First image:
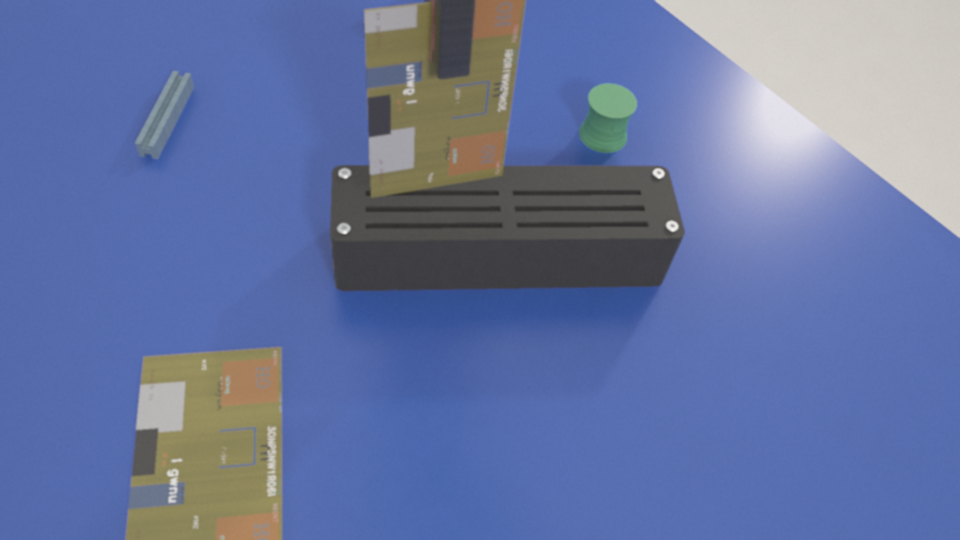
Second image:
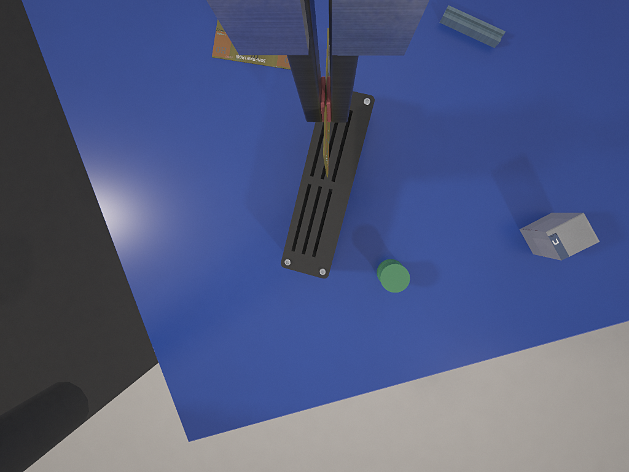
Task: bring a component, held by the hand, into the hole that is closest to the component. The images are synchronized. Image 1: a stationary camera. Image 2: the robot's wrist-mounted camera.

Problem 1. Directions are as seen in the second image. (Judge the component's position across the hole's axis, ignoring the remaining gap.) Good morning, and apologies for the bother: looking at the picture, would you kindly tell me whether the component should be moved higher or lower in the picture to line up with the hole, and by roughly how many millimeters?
Higher, by 0.7 mm
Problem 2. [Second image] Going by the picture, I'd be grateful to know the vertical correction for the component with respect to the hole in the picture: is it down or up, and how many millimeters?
Up, 0.7 mm
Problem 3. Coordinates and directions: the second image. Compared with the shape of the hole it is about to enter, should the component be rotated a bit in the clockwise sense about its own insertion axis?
Yes
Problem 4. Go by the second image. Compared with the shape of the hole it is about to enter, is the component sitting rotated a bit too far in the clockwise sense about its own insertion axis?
No
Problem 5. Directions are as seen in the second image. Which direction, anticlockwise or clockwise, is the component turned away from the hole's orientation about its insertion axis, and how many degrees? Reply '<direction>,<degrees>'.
anticlockwise,12.4
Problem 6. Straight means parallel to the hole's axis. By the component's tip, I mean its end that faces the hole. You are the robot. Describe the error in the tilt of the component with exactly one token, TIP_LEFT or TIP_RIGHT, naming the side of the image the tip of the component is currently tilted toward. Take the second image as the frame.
TIP_LEFT
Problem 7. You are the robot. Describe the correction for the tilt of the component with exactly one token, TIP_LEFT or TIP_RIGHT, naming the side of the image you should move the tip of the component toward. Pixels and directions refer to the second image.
TIP_RIGHT
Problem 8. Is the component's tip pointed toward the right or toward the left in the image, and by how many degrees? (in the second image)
Toward the left, 2.3°
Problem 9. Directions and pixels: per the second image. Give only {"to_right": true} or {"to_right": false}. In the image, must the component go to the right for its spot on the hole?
{"to_right": true}
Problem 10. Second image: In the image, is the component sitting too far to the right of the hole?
No
